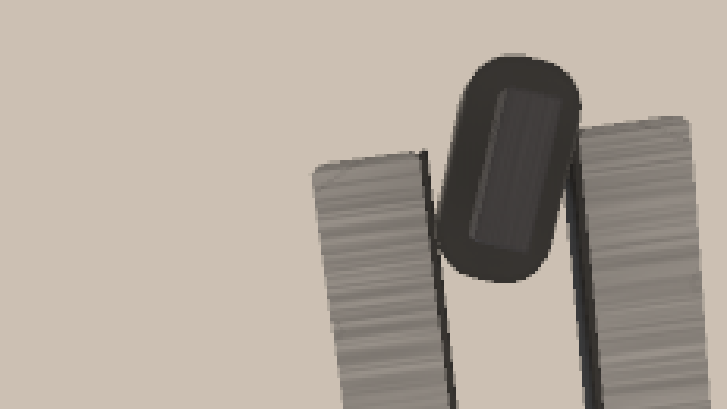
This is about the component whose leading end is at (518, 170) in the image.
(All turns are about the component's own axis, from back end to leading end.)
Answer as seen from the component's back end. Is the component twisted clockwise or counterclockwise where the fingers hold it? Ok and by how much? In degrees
counterclockwise, 19 degrees
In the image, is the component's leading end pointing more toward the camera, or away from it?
toward
